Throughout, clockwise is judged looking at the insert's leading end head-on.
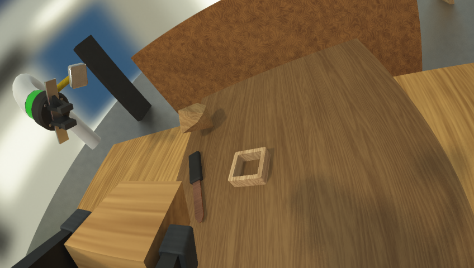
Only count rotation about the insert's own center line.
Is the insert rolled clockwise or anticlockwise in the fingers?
Clockwise
